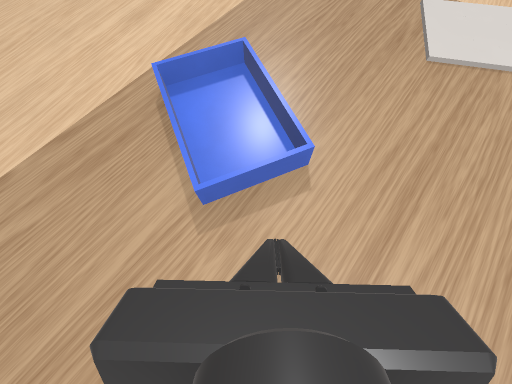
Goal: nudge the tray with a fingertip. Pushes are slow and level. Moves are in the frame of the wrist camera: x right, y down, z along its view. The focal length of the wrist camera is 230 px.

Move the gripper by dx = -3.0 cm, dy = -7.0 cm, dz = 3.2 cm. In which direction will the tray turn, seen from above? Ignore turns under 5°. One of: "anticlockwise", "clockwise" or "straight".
straight
